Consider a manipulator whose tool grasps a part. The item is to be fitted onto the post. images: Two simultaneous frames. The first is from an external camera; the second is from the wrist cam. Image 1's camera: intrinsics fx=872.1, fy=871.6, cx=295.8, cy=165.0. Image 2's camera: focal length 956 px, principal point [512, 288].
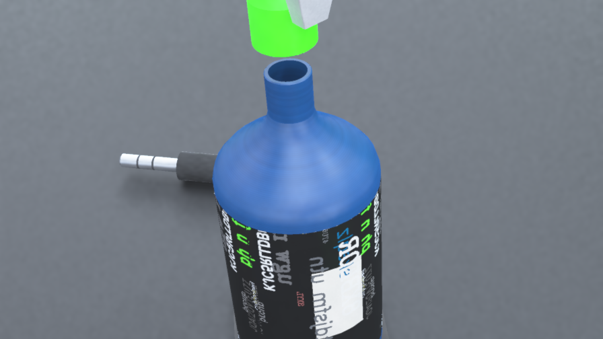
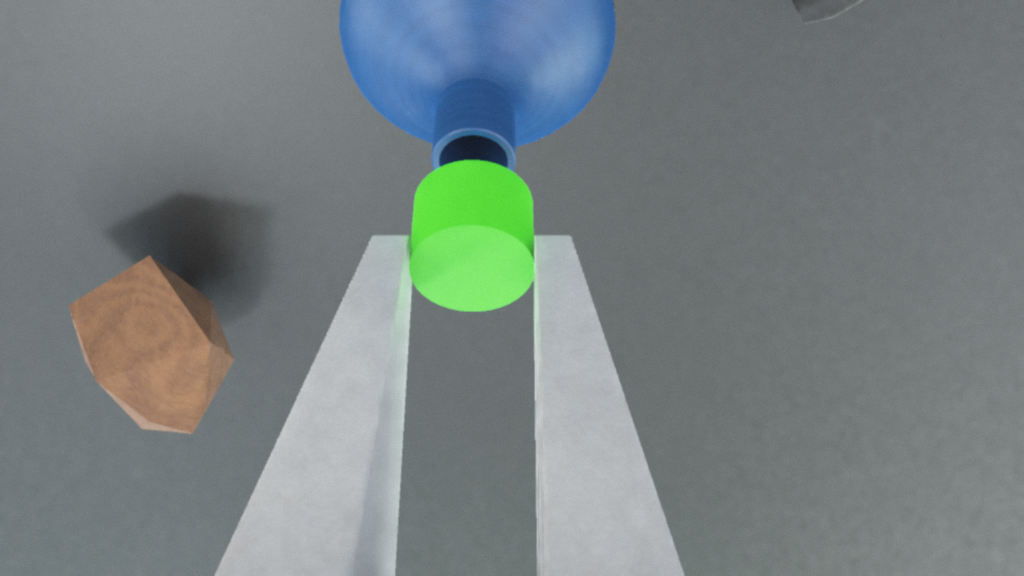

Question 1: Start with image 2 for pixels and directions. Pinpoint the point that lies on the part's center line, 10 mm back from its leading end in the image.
[472, 248]
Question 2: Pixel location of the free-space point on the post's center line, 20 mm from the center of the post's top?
[470, 247]
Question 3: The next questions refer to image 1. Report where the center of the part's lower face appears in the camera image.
[285, 40]
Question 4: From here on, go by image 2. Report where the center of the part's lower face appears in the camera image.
[473, 204]
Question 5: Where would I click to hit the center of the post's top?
[473, 162]
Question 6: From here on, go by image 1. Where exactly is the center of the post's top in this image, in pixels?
[287, 70]
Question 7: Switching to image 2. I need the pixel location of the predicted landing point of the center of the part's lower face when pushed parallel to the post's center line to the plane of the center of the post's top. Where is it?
[474, 163]
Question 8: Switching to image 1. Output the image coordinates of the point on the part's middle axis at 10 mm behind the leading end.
[282, 8]
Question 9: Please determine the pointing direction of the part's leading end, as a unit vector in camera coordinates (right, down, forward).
[0.07, 0.78, 0.62]
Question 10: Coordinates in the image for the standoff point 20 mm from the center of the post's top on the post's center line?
[282, 9]
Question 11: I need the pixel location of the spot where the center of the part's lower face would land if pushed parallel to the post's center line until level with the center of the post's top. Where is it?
[287, 70]
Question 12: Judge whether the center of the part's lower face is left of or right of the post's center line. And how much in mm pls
0 mm
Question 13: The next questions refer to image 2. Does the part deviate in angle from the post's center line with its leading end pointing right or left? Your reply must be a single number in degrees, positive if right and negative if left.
-0.3
